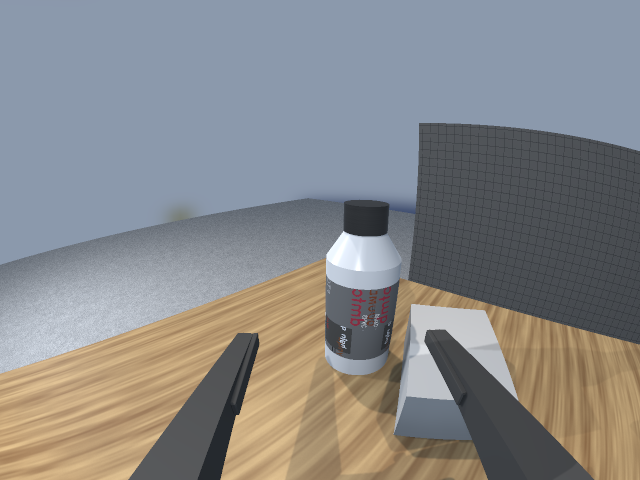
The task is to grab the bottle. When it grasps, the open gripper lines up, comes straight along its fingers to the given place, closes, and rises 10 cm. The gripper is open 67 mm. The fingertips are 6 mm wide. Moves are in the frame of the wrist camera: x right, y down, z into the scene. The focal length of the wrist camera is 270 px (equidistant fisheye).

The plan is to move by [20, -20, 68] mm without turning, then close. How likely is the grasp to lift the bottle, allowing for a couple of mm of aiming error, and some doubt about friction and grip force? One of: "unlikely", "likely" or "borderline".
likely
